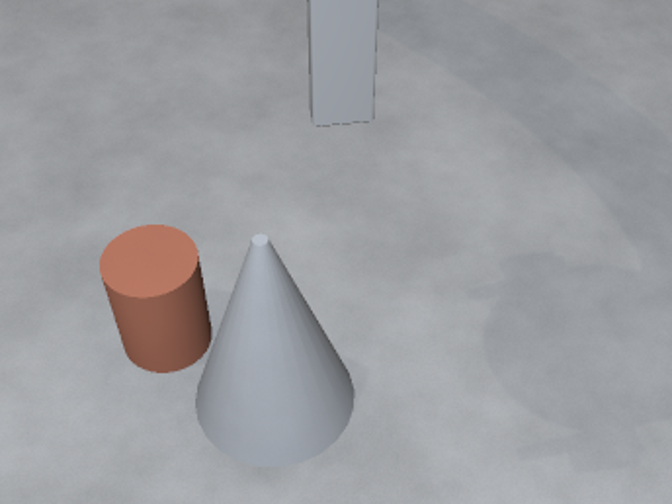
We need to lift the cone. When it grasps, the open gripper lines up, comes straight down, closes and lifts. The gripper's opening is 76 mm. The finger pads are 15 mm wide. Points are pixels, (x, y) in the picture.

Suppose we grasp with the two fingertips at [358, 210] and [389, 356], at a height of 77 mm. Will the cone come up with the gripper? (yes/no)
no
